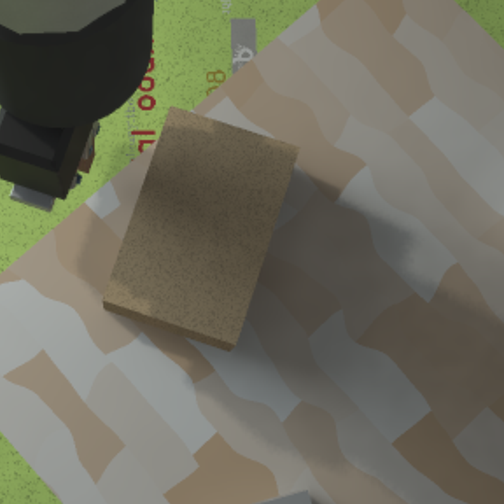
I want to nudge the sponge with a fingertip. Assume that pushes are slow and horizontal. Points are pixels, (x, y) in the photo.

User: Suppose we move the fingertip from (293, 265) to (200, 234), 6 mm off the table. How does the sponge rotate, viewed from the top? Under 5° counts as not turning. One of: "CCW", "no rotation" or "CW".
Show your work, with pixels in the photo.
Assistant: In the photo, it goes mostly left.
The center of mass is at (200, 230). Projected to the push's height, it's at (199, 234).
The push's line passes through the center of mass.
Pushing left, through the center of mass, slides it with almost no turn.
Answer: no rotation
